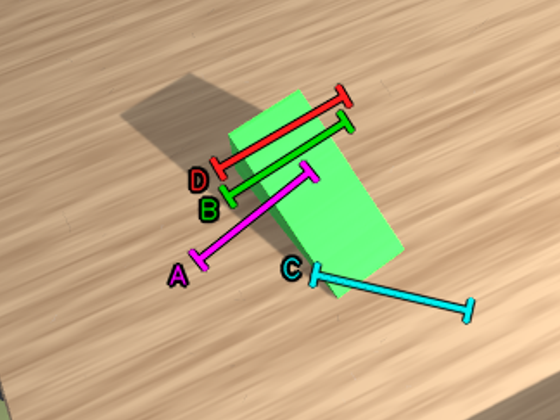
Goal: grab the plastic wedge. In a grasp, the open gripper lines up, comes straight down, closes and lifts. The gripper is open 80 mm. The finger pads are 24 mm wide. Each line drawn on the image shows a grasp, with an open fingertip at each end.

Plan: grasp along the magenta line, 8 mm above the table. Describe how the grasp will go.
A finger hits the plastic wedge on the way in.
